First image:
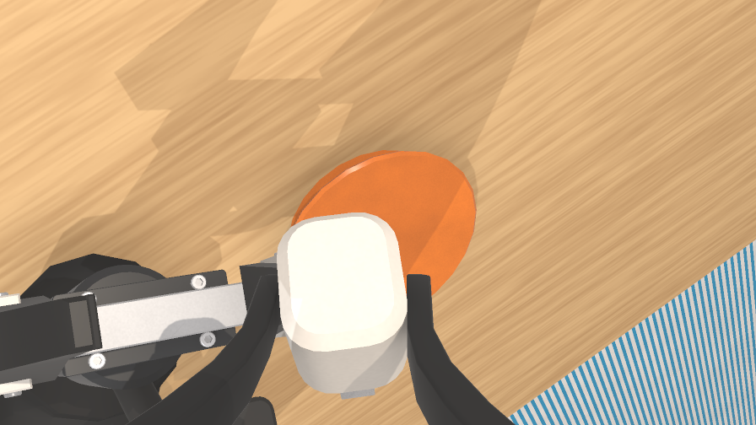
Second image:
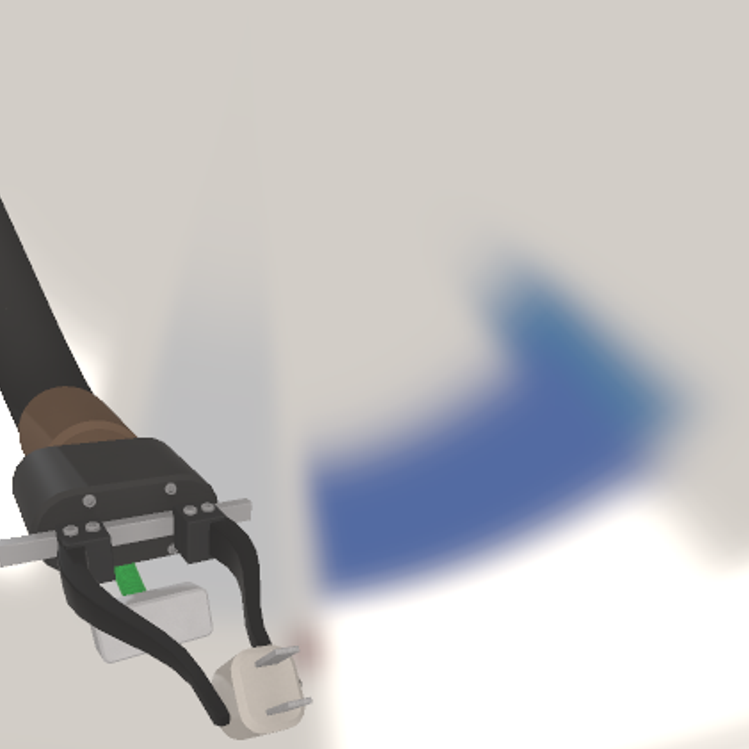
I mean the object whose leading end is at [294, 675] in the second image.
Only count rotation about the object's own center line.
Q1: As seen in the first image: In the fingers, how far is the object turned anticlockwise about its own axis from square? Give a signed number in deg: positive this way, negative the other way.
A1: +8
